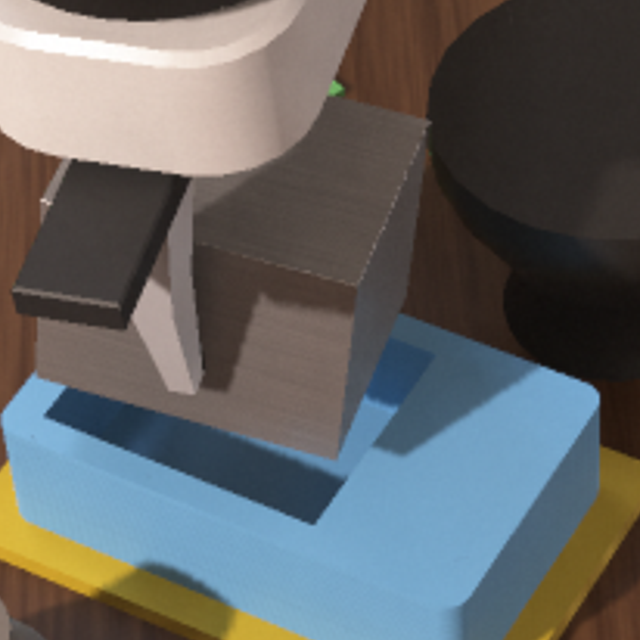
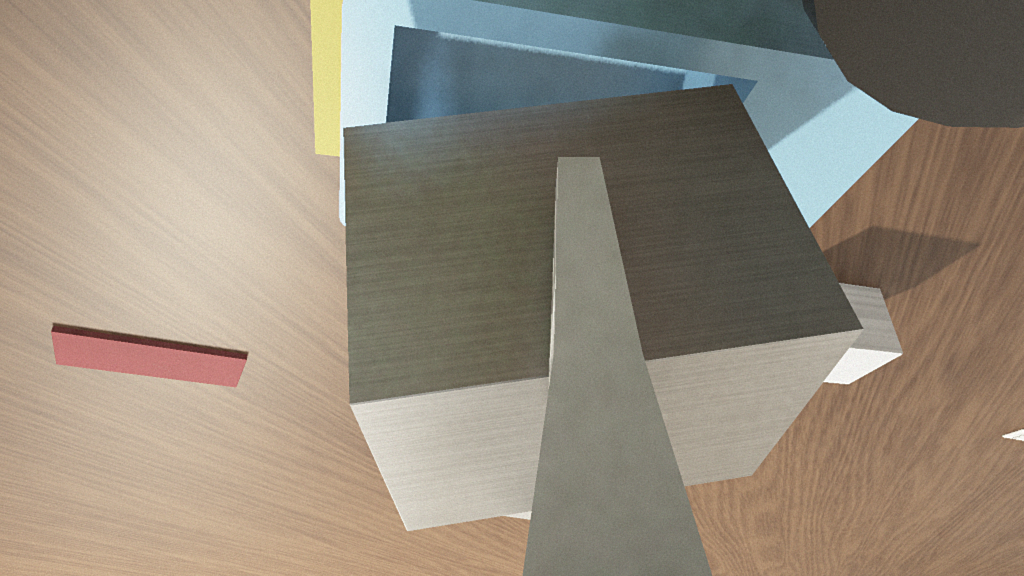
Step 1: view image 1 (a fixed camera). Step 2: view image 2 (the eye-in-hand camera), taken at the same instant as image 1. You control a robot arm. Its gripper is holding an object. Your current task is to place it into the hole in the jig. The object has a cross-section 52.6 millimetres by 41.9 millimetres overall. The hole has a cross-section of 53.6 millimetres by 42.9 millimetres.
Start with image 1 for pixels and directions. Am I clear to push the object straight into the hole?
No. Swing the object's tail end 8° left and 2° towards the camera, pivoting on its leading end. Roll it 13° clockwise, as seen from its tail end. Move the object 2 mm right and 1 mm towards the camera. Then slide it straight in.
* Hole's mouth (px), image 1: [240, 385]
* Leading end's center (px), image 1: [223, 336]
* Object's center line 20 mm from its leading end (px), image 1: [231, 250]
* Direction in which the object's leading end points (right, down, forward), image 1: [-0.08, 0.65, 0.76]
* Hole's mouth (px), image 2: [547, 155]
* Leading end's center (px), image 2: [538, 210]
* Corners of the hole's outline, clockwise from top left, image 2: [394, 25], [758, 80], [648, 241], [377, 215]
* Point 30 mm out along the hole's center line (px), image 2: [561, 313]
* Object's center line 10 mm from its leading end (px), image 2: [550, 259]
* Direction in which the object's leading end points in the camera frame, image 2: [-0.16, -0.80, 0.57]
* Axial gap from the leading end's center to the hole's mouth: 12 mm
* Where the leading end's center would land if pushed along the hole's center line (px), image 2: [534, 154]
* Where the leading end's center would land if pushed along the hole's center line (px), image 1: [229, 381]
